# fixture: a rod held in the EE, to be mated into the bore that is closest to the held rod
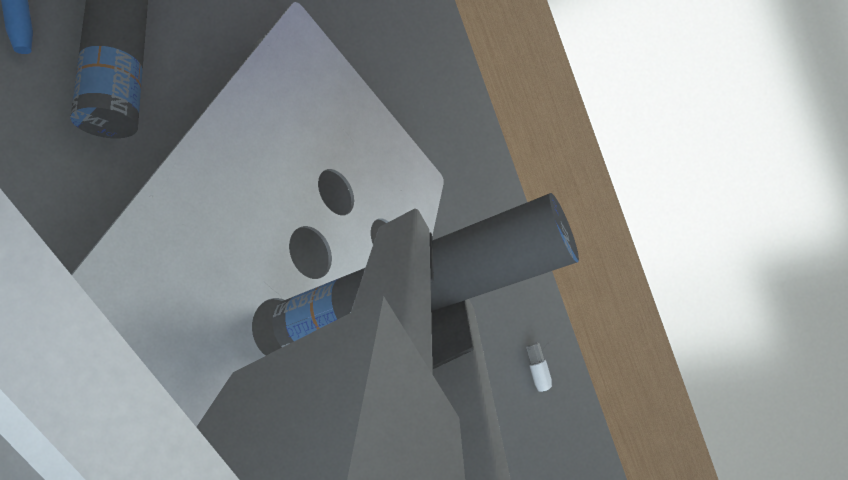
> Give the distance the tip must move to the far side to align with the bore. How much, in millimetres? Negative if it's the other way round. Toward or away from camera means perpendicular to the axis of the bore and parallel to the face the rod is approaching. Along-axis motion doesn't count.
2.0
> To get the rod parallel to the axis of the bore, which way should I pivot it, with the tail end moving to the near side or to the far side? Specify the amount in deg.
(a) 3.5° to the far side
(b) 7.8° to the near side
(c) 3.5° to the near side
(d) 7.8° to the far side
b
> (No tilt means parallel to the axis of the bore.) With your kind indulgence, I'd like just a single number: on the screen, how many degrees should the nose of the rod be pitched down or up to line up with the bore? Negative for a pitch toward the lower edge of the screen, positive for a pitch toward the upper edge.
+3.4°
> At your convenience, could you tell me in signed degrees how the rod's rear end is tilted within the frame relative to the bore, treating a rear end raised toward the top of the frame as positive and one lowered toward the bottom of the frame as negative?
+3.4°
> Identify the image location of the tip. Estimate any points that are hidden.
(294, 326)
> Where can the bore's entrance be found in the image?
(279, 328)
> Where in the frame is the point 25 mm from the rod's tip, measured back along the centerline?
(352, 305)
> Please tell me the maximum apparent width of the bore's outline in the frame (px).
63
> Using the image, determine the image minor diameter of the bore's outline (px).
51
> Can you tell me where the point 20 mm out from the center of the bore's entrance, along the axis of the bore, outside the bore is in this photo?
(317, 317)
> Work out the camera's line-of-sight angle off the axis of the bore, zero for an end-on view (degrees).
39.0
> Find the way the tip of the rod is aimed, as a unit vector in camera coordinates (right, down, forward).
[-0.85, 0.35, 0.40]
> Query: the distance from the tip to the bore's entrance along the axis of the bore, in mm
10.1
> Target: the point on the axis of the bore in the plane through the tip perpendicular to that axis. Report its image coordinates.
(298, 323)
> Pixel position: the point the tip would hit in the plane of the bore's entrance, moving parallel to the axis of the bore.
(275, 332)
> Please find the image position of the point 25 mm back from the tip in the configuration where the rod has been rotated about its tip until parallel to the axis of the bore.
(347, 311)
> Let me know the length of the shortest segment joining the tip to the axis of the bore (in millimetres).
2.2
